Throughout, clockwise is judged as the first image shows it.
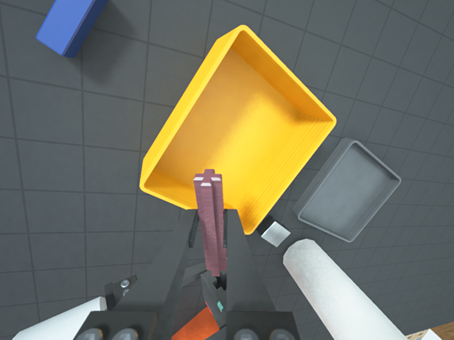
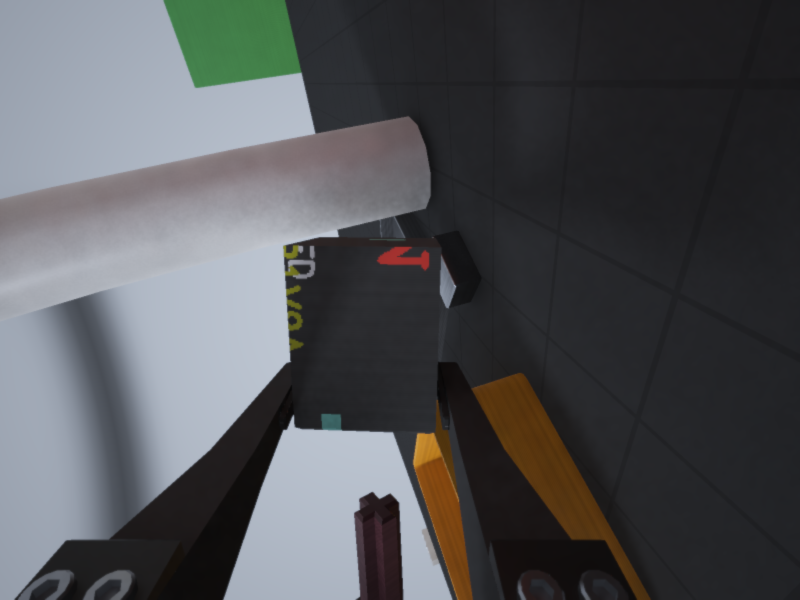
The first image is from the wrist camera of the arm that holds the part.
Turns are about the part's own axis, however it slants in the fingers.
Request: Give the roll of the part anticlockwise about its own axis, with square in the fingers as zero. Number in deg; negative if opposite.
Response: -4
